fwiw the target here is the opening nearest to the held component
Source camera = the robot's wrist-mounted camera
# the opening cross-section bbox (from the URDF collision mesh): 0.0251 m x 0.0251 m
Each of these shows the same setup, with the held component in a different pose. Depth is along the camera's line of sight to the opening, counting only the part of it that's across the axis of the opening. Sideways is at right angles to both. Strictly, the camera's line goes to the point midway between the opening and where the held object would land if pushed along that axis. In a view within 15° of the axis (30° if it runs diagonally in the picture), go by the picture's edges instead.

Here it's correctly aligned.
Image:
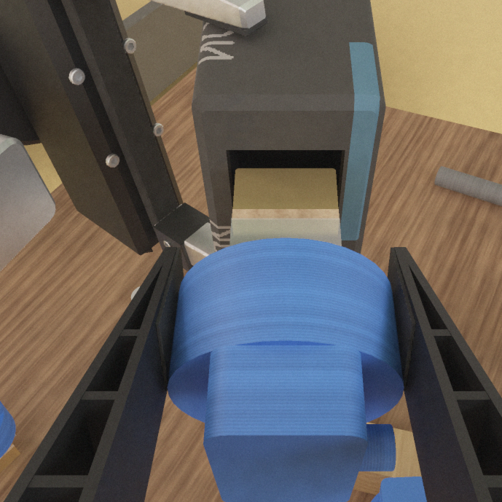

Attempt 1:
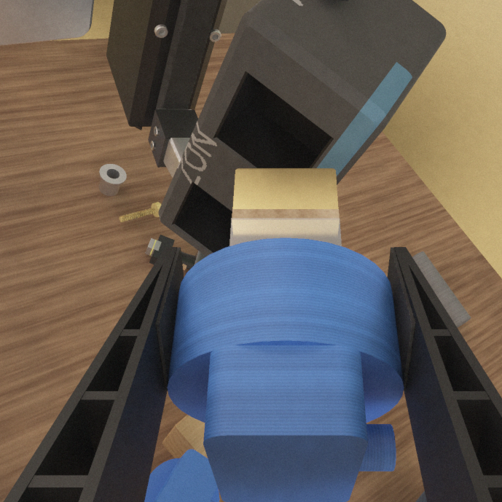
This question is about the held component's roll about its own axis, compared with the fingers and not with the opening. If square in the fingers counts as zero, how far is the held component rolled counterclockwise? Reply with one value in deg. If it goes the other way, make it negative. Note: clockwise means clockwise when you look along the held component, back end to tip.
0
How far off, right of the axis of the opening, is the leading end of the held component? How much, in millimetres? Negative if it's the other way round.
12.4
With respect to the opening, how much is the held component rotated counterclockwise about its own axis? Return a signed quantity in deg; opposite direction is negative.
24
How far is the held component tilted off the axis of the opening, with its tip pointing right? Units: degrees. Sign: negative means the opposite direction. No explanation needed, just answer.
-27
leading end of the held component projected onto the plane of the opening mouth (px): (314, 160)

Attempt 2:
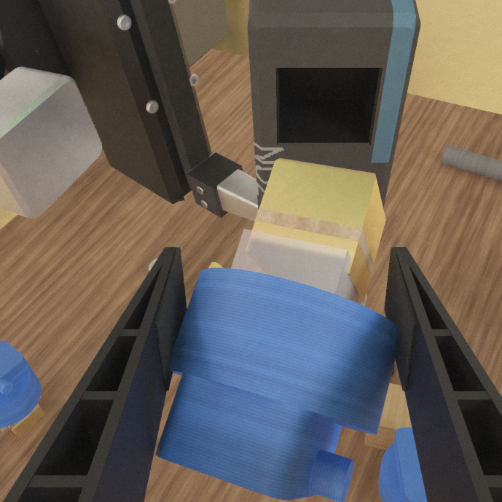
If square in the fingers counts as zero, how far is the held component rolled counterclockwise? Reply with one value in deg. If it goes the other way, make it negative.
15
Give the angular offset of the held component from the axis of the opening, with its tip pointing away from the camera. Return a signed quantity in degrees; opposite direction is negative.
-18
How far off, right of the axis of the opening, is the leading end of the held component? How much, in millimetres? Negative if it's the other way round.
0.8
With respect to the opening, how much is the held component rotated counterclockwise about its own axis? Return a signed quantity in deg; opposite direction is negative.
12
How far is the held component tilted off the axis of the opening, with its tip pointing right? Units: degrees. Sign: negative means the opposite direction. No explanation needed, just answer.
19
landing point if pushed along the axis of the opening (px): (328, 90)

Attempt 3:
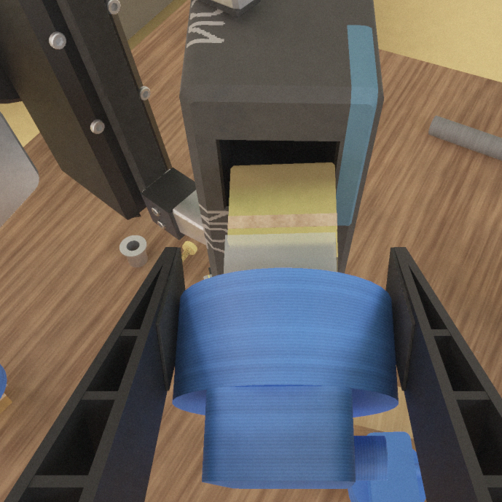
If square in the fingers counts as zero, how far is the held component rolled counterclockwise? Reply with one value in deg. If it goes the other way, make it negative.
4
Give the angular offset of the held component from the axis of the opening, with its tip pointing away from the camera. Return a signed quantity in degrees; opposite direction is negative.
-7
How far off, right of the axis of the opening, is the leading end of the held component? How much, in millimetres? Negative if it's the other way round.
2.0
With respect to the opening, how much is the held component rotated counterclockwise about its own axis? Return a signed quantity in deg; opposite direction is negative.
5
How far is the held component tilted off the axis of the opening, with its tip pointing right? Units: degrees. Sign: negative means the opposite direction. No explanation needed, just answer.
0
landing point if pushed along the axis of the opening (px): (286, 178)

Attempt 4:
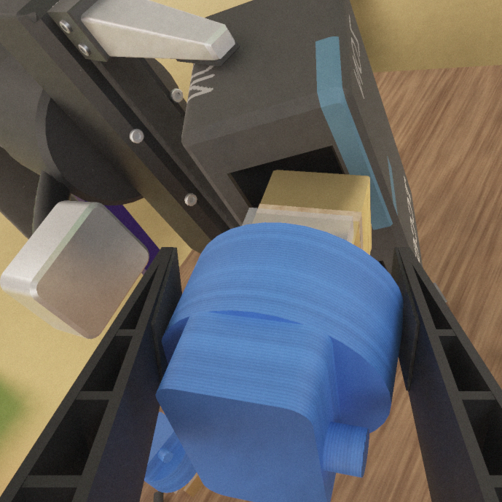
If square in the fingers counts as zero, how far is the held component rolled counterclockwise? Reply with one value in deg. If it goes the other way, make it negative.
7
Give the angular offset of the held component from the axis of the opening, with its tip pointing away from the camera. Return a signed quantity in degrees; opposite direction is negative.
6
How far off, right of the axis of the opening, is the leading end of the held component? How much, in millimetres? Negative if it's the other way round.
6.6
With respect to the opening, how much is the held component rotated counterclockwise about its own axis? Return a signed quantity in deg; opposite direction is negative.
-13
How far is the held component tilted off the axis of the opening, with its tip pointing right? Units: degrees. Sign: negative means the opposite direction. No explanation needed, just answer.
13
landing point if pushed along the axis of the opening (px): (324, 188)

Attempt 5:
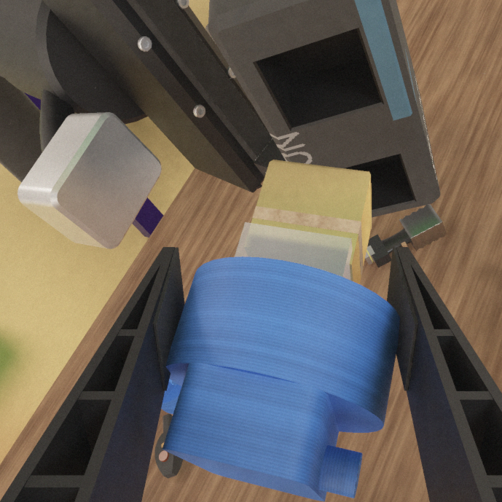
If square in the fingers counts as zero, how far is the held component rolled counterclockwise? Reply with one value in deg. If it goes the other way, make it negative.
8
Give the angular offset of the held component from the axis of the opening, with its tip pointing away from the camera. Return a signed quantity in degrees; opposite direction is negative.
-5
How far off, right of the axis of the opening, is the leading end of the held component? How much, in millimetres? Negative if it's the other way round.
-1.5
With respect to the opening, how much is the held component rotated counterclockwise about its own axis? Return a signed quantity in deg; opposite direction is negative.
-13
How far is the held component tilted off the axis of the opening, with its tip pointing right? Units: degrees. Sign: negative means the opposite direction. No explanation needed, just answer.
16
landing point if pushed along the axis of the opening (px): (316, 92)

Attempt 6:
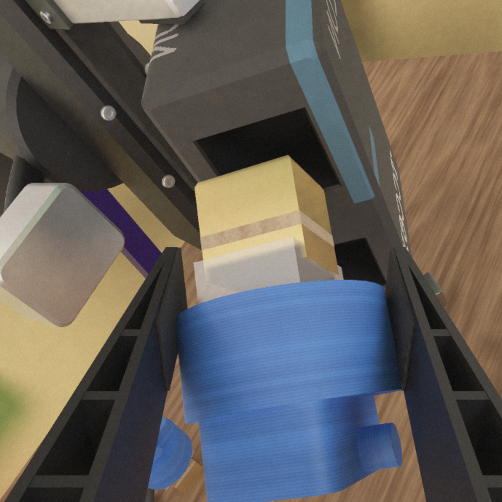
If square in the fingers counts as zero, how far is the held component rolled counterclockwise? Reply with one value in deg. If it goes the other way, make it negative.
22
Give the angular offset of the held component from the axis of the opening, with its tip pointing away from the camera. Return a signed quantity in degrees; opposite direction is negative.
-20
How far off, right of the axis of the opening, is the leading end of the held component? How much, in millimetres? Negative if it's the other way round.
-1.9
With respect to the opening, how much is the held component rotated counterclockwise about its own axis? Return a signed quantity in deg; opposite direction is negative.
2
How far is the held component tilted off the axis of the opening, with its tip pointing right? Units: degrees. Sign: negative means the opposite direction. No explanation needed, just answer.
-9
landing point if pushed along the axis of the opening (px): (262, 165)

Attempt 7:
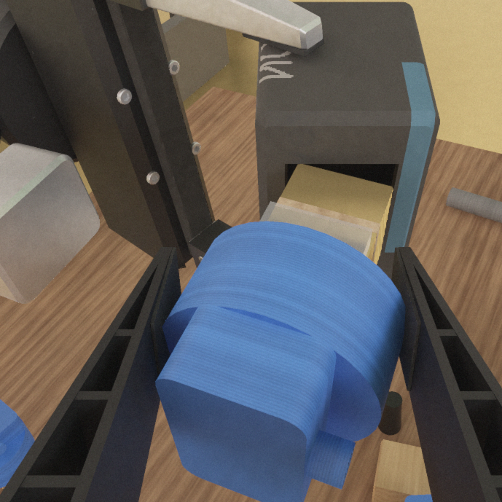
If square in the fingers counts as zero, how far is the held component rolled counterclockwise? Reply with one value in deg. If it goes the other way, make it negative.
0
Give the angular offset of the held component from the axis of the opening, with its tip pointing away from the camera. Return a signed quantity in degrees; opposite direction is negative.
5
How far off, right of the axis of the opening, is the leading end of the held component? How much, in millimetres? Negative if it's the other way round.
0.9
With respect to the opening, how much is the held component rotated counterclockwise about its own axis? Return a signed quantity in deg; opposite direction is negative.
0
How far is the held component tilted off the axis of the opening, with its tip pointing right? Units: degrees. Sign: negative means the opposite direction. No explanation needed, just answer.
20
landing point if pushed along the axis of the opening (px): (340, 190)
